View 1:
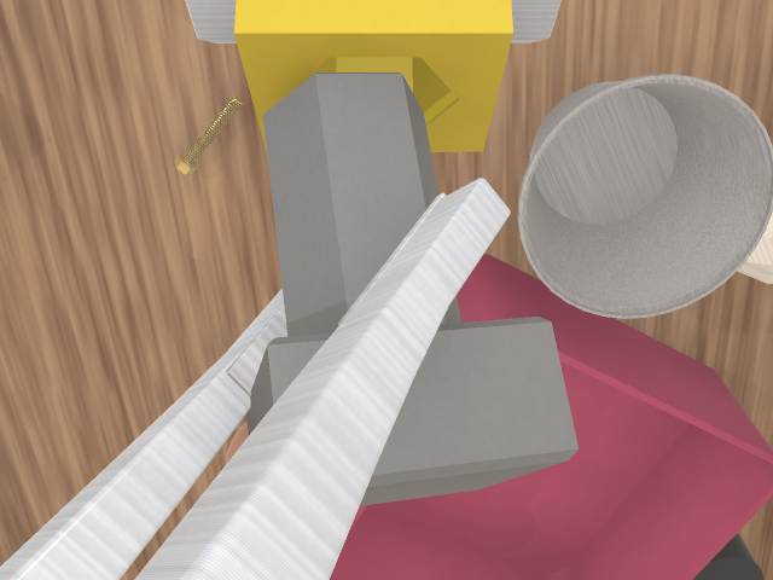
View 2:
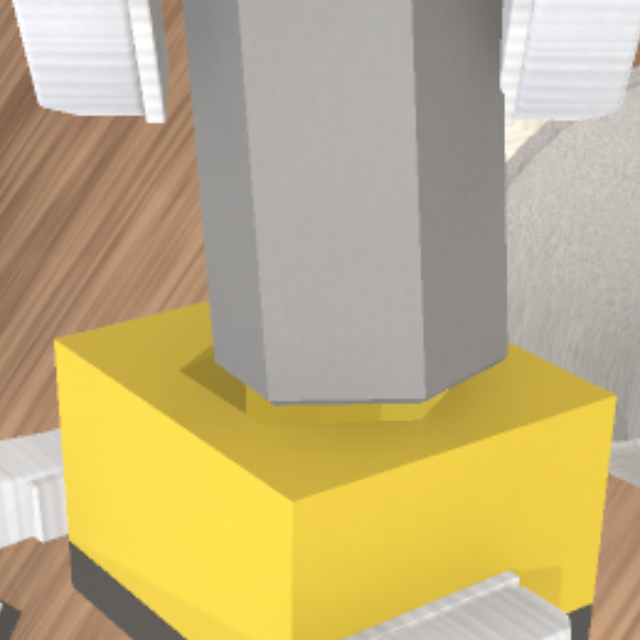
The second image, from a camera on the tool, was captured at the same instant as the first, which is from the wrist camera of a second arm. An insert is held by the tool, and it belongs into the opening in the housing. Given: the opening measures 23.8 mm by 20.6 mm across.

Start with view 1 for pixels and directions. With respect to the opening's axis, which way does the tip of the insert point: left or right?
left
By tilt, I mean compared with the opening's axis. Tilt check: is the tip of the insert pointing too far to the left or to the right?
left
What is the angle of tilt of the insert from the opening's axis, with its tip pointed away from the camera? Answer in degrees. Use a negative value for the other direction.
0
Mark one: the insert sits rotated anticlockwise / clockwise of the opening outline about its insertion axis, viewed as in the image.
clockwise
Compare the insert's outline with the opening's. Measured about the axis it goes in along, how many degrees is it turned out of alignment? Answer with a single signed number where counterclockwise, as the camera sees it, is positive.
-13 degrees
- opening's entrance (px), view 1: (374,100)
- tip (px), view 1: (344,110)
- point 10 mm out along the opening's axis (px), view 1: (374,165)
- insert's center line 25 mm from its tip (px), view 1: (369,279)
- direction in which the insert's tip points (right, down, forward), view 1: [-0.15, -0.94, 0.30]
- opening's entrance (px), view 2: (327,366)
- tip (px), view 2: (360,365)
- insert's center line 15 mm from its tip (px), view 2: (350,170)
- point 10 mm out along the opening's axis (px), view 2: (330,246)
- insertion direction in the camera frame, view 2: [-0.02, 0.85, 0.52]
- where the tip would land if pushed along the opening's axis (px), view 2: (359,384)
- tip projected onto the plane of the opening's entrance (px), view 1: (344,100)
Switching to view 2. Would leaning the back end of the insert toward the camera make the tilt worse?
No
